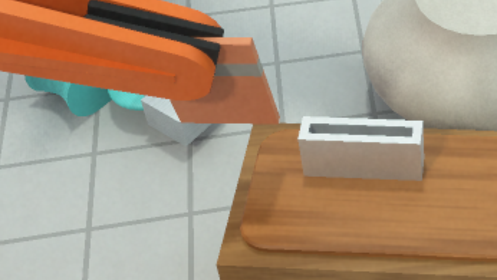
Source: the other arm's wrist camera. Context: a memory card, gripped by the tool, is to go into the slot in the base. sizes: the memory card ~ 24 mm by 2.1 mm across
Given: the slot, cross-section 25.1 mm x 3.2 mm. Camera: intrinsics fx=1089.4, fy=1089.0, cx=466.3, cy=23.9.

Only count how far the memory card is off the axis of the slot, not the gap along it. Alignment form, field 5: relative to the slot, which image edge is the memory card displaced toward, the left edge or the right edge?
Left edge
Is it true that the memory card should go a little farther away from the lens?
No
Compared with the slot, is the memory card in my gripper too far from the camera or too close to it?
It's too far from the camera.
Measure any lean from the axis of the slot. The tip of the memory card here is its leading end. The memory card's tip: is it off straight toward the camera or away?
Away, by 8°.
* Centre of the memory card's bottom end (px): (230, 120)
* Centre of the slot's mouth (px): (360, 130)
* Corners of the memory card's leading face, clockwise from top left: (182, 116), (280, 117), (278, 124), (181, 123)
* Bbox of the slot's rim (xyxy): [308, 123, 413, 137]
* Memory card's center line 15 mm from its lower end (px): (215, 84)
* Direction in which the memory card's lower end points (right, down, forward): [0.06, 0.62, 0.79]
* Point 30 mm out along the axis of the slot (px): (351, 40)
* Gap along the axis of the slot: 1.4 mm
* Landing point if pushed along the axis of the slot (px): (231, 124)
